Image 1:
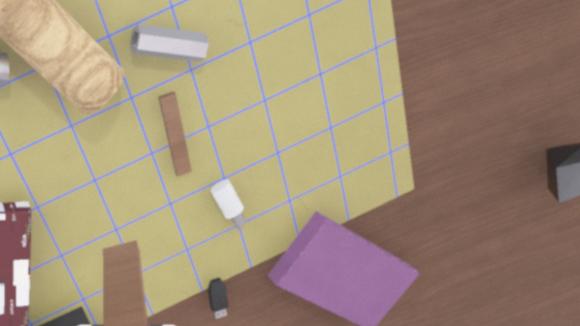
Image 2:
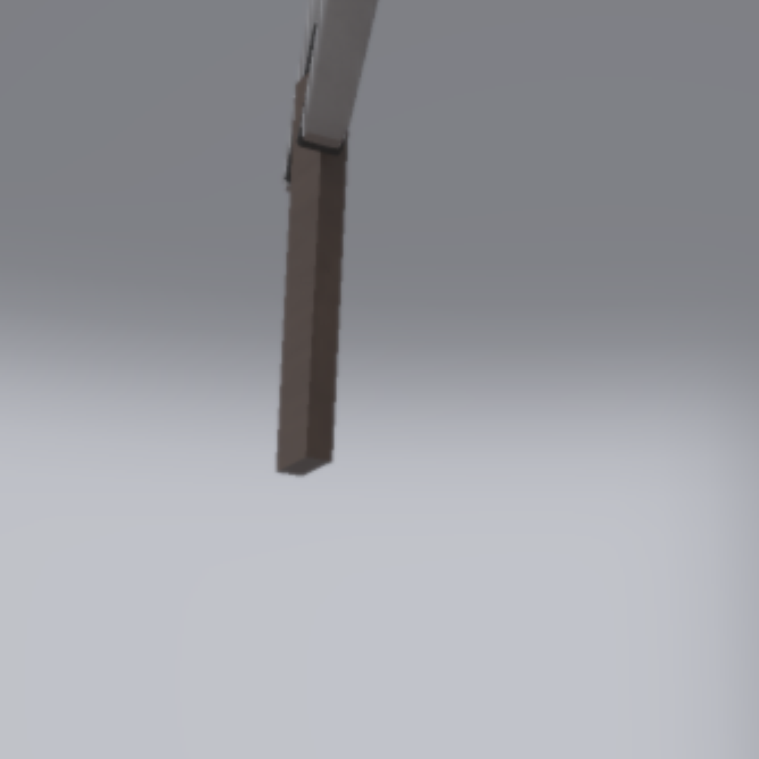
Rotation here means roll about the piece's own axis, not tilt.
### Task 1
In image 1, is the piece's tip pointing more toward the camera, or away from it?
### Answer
Away

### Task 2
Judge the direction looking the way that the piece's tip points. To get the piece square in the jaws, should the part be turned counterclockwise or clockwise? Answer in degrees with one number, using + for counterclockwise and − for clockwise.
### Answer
-16.1

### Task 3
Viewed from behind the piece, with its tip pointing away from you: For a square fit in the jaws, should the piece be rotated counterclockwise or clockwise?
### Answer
Clockwise
